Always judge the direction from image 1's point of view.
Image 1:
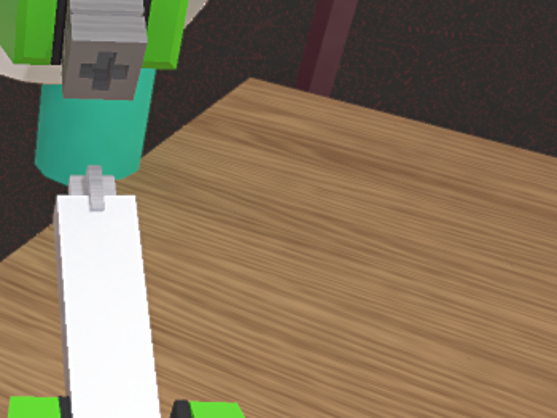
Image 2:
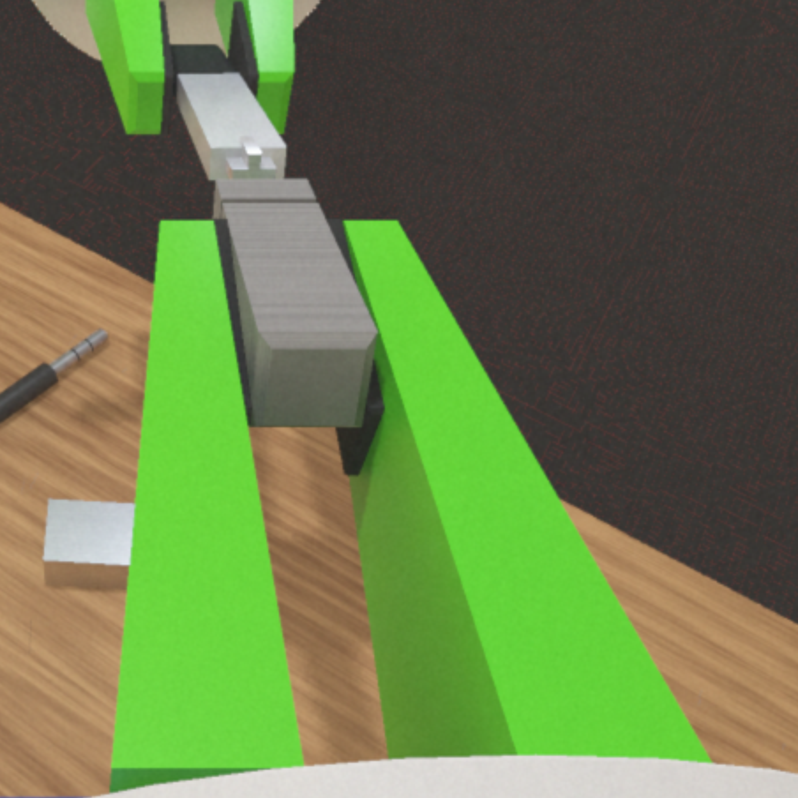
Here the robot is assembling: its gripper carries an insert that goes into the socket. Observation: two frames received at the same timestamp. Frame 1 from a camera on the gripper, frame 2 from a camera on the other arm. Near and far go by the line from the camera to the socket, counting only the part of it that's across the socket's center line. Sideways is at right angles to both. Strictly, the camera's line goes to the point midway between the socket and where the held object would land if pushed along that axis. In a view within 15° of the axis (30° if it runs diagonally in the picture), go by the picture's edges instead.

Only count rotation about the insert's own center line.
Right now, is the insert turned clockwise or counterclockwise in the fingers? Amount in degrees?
0.1° clockwise
